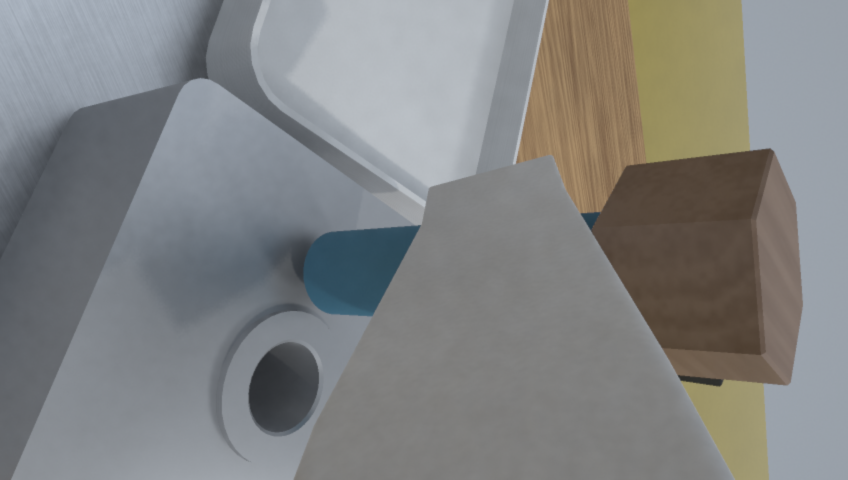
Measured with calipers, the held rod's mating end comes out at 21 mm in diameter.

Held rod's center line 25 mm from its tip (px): (410, 272)
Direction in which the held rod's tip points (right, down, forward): [-0.77, 0.04, 0.64]
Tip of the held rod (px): (336, 272)
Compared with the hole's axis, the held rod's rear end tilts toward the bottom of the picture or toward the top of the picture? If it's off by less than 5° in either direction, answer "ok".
ok
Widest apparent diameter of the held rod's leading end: 83 px
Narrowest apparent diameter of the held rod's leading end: 62 px
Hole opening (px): (288, 387)
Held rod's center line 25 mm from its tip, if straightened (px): (413, 278)
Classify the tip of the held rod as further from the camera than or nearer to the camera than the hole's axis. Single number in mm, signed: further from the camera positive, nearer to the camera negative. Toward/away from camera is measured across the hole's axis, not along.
4.7
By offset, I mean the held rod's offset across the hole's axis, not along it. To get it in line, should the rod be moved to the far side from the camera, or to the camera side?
To the camera side, 4.7 mm.
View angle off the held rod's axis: 42°
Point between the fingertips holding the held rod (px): (515, 262)
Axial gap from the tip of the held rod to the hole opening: 4.5 mm
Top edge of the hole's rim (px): (296, 342)
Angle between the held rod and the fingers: 60°
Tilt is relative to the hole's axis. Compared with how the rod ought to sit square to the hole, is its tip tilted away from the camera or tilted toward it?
Away from the camera
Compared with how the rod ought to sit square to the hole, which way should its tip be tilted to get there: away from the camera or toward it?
Toward it
